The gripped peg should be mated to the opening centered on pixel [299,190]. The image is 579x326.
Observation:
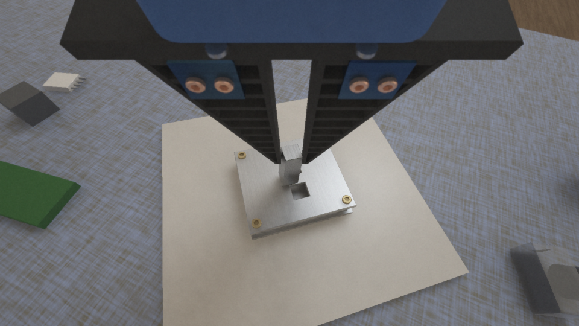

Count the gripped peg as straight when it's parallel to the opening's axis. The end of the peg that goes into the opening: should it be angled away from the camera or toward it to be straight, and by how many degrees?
Away from the camera, 3°
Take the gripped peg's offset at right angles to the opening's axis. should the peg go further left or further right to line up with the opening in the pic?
further right
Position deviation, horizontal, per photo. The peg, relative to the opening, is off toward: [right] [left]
Left
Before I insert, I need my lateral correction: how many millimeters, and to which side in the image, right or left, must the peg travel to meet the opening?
9.1 mm, right
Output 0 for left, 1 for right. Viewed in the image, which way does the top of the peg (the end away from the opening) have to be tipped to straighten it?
0
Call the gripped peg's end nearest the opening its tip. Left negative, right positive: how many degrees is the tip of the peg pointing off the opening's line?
-3°
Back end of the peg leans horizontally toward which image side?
Right
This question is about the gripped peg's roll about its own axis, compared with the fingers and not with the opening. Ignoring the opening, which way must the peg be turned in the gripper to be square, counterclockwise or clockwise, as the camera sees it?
It must be turned clockwise in the gripper.
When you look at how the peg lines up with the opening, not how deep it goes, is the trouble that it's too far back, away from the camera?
Yes
